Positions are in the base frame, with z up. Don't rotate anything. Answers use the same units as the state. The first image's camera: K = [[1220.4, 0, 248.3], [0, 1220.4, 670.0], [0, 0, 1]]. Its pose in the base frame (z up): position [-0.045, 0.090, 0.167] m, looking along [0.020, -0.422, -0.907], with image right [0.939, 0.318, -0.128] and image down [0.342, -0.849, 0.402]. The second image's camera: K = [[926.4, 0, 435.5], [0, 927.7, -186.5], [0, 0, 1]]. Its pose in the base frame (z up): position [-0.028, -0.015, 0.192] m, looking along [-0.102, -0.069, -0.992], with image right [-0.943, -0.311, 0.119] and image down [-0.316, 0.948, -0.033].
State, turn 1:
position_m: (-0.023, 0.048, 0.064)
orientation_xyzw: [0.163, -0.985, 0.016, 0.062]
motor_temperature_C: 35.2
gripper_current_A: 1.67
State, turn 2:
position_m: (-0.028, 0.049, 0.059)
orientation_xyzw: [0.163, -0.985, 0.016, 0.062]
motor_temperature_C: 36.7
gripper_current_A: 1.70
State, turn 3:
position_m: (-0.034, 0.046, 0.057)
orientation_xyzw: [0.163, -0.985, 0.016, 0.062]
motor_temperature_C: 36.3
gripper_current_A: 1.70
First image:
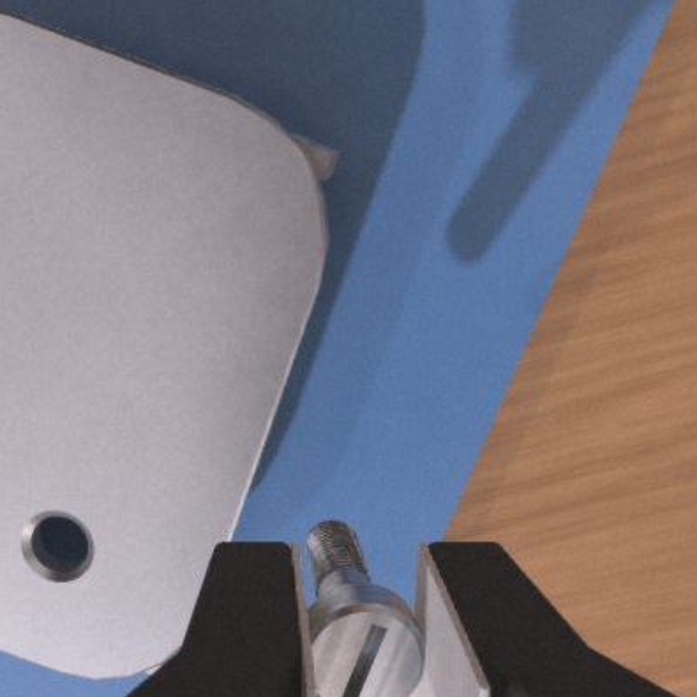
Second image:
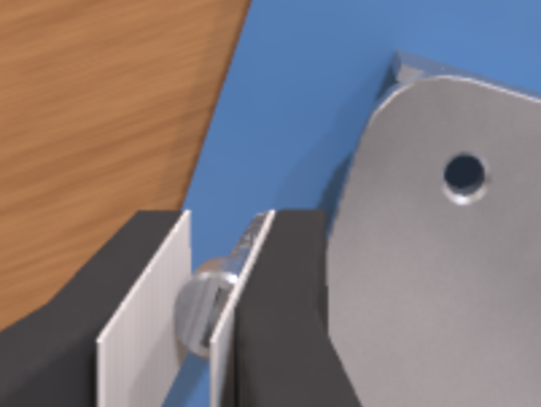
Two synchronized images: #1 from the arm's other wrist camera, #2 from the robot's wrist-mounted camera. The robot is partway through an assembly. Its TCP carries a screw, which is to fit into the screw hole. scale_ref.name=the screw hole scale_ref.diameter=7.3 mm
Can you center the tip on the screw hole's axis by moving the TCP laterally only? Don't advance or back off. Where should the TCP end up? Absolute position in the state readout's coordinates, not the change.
(-0.065, 0.031, 0.057)
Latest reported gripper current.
1.70 A
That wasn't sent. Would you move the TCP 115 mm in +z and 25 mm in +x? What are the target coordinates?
(-0.009, 0.046, 0.172)
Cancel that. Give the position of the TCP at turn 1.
(-0.023, 0.048, 0.064)
